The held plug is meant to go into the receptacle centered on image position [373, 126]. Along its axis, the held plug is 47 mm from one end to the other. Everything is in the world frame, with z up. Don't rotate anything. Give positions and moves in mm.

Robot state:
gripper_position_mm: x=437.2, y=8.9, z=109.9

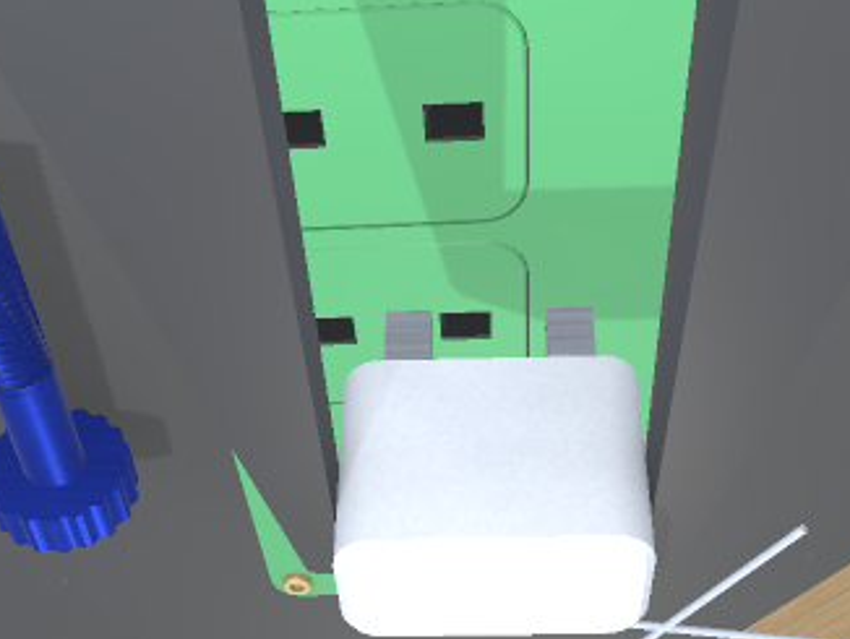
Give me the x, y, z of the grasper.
x=437.2, y=8.9, z=109.9
